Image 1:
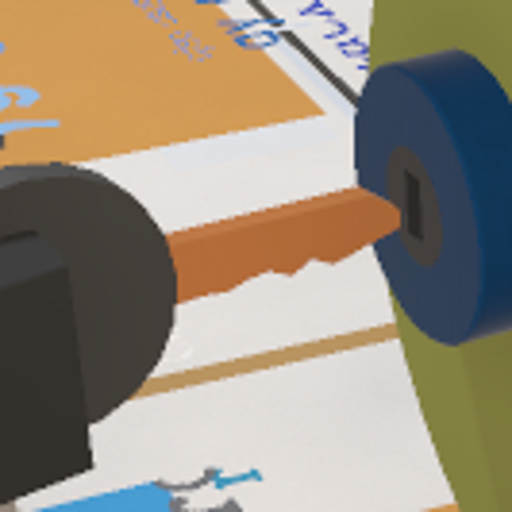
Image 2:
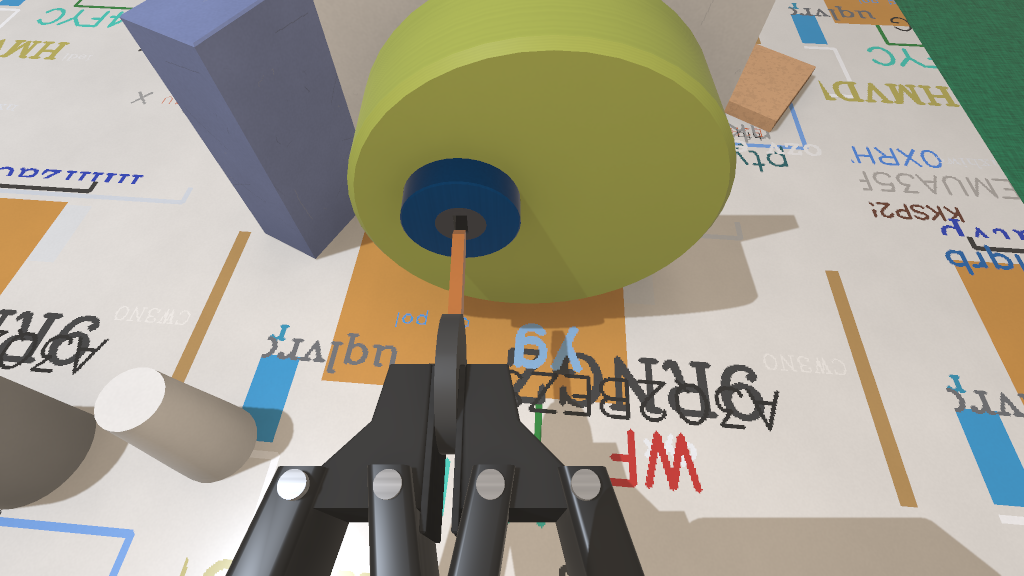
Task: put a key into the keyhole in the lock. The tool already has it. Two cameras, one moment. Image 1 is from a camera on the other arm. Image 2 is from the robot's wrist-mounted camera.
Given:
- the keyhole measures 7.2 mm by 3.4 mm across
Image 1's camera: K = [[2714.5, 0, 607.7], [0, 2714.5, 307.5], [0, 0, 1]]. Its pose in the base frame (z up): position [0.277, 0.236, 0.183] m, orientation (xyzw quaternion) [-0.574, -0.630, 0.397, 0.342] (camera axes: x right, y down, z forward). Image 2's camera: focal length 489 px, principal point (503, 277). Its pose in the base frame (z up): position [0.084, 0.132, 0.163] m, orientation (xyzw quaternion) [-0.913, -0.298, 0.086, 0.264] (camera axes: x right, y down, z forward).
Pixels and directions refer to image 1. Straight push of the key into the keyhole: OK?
Yes. It's lined up and straight, so push it straight in.
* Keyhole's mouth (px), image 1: (414, 206)
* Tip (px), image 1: (393, 213)
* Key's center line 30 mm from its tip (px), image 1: (113, 285)
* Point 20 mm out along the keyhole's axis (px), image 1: (231, 253)
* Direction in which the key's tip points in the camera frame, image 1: [0.86, -0.24, 0.44]
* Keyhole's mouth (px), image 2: (460, 224)
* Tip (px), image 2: (460, 232)
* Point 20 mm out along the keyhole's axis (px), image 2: (456, 295)
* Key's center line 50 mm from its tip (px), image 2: (449, 443)
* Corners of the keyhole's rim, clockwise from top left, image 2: (452, 215), (466, 215), (468, 233), (455, 233)
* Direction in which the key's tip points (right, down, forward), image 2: [-0.01, -0.84, 0.54]
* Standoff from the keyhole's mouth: 2.3 mm
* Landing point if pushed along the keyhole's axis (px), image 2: (460, 225)
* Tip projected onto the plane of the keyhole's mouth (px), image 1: (413, 208)

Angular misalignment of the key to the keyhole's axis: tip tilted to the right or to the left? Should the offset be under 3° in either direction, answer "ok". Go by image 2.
ok

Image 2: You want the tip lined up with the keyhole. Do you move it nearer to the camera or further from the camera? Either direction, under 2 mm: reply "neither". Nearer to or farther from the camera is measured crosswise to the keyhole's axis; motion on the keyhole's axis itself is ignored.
neither
